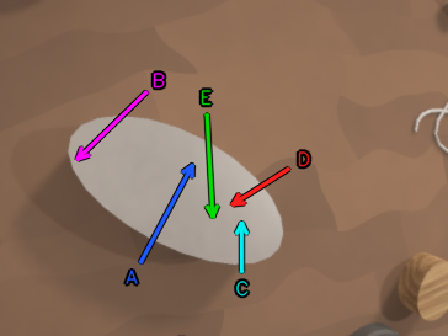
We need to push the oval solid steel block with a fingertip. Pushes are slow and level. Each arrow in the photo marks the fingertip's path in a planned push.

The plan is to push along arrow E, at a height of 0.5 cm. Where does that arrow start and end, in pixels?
From (206, 114) to (212, 216)

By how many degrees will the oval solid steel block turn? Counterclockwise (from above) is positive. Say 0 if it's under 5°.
-36
